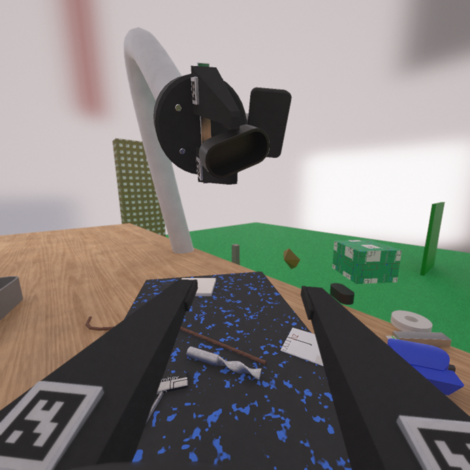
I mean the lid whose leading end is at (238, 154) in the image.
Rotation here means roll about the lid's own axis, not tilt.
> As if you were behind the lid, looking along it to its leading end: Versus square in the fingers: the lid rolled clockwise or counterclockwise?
clockwise

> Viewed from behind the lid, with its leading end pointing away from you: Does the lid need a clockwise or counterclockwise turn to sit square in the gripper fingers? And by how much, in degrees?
counterclockwise, 18 degrees
